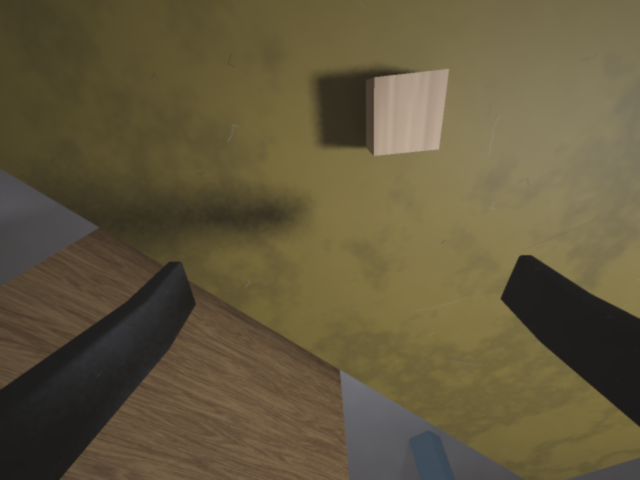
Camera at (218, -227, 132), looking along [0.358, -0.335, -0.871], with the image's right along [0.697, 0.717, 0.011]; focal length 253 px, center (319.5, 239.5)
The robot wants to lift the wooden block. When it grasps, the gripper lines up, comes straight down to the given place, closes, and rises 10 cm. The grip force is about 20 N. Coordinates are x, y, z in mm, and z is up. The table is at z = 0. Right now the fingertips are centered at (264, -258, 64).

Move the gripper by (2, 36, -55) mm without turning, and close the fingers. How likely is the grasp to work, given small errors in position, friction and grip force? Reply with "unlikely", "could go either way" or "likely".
unlikely

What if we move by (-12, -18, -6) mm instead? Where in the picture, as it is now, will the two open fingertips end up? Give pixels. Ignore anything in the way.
(140, 282) and (435, 276)

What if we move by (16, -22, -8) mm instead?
(203, 322) and (462, 317)
